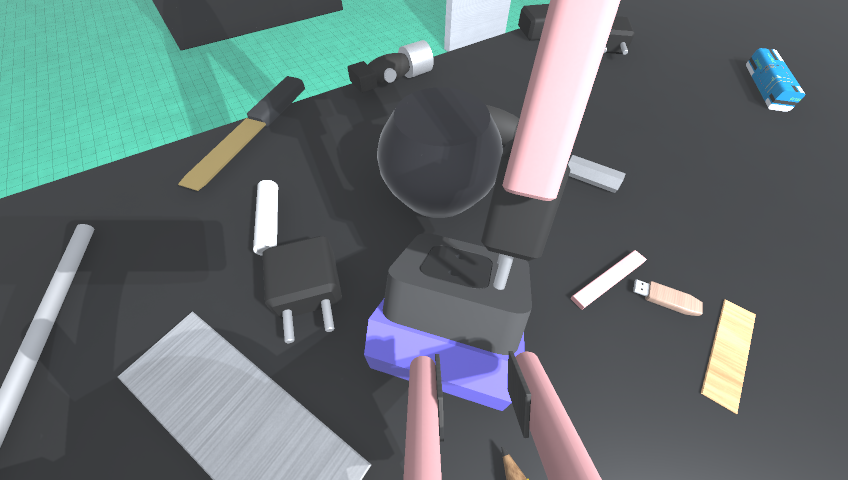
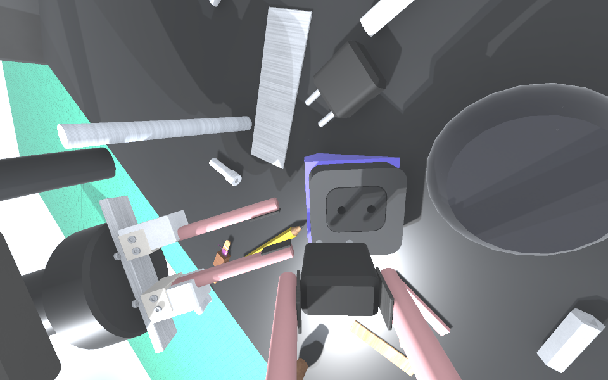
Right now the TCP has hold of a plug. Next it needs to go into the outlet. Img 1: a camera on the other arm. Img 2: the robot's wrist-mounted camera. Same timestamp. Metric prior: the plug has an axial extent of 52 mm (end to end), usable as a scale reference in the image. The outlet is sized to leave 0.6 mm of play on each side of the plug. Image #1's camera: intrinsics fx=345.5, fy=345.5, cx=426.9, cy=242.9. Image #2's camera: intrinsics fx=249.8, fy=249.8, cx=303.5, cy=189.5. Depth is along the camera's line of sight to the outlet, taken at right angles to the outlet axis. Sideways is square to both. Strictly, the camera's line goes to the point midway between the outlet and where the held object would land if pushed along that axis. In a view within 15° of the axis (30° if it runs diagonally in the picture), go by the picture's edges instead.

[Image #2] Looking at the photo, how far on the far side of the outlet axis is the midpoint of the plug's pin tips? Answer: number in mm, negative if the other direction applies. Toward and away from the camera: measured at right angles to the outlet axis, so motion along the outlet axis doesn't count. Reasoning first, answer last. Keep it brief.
Image #2: tip at x=334, y=242, outlet at x=356, y=209
Image #1: tip at x=500, y=275, outlet at x=458, y=264
Let g be the gap along the axis, d the offset away from image #2's camera, and s the offset to the right in image #2
s ≈ -20.7 mm
In image #2 it looks 11.3 mm out along the axis: 0.42 g + 0.9 d + 0.14 s = 11.3
In image #1 it looks -0.3 mm out along the axis: 0.91 g + 0.12 d + 0.4 s = -0.3
Solving: g = 7.1 mm, d = 12.4 mm
Final answer: 12.4
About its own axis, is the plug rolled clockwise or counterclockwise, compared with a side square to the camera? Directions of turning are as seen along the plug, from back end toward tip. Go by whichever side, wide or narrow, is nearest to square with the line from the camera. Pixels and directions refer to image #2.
clockwise
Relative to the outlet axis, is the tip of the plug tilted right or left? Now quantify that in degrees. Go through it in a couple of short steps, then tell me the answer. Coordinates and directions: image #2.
Tip at x=334, y=242
50 mm back along its center line: x=339, y=297
If it were straight, that would be at x=348, y=297
The difference has a component of 8.2 px left
At about 2.24 px/mm, that's 8.2 / 2.24 = 3.7 mm
Its back end leans asin(3.7 / 50) = 4° that way, so its tip points right
Final answer: right, 4°
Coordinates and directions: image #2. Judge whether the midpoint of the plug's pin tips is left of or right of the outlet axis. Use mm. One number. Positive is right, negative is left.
-20.7
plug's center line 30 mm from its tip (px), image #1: x=519, y=207
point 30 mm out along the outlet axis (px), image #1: x=472, y=203
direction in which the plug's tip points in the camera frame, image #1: [-0.15, 0.88, 0.45]
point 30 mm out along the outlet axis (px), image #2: x=368, y=230
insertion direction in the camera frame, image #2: [-0.01, -0.29, 0.96]
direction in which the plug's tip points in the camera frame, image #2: [0.07, -0.29, 0.96]
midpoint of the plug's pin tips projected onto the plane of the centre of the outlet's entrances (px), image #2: x=332, y=237
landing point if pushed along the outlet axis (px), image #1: x=496, y=290
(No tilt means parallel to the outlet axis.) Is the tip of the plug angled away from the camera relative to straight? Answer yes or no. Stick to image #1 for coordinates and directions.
yes
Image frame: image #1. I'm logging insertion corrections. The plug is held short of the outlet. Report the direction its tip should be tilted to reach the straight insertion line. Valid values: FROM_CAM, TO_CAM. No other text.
TO_CAM
